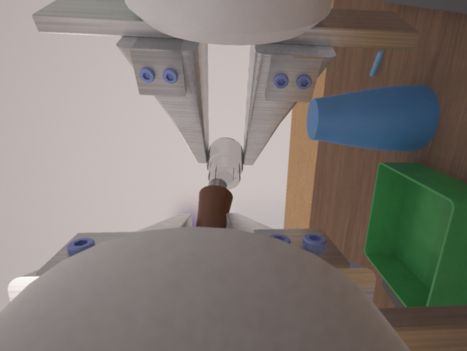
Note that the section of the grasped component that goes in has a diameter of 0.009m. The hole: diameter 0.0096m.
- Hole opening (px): (224, 178)
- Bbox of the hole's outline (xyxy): [214, 171, 233, 185]
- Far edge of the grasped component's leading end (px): (217, 190)

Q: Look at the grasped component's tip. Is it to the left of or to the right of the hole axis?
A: Left

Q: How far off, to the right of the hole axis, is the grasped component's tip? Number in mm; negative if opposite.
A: -2.9
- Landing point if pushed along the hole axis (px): (218, 175)
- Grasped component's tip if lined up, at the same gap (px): (223, 187)

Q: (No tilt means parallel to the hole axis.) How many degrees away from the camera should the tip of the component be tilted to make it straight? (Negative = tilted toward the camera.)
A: 7°

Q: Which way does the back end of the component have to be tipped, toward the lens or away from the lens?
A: Toward the lens
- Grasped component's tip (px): (217, 184)
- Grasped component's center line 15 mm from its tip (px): (213, 209)
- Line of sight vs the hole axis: 41 deg
